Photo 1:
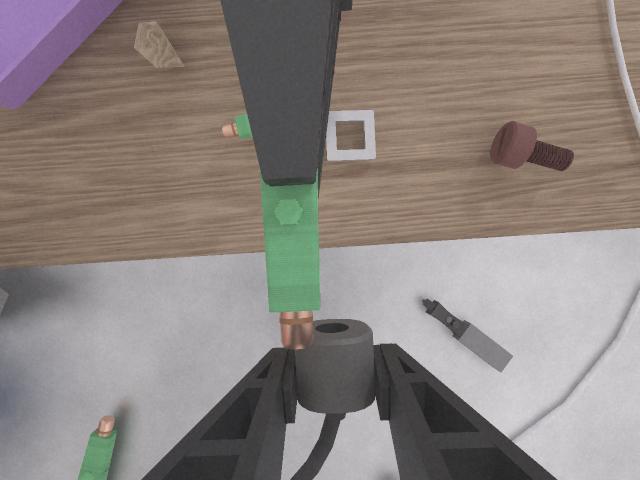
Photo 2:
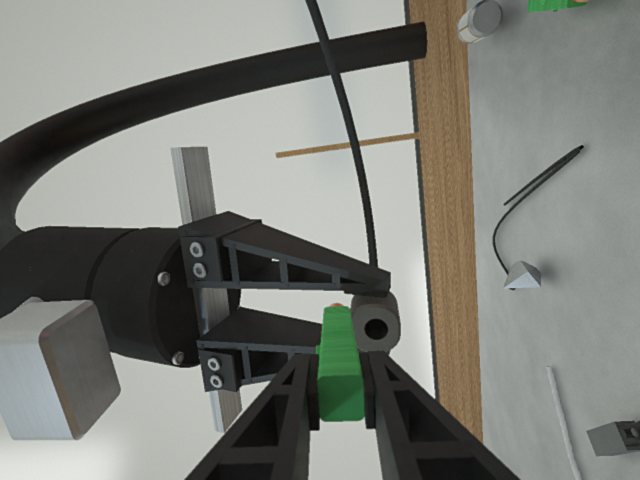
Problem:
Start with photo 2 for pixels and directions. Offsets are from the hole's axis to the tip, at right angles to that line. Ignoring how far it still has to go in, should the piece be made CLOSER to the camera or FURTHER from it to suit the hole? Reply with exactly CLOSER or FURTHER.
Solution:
FURTHER
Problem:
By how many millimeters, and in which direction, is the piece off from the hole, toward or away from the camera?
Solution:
5.6 mm toward the camera
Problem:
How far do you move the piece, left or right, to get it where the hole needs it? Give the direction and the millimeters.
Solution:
13.9 mm right
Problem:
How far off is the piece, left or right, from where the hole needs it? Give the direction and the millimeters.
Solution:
13.9 mm left
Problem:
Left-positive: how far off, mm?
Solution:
13.9 mm
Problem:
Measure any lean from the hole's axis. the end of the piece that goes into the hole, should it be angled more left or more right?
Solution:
right
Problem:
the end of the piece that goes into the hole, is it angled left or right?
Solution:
left
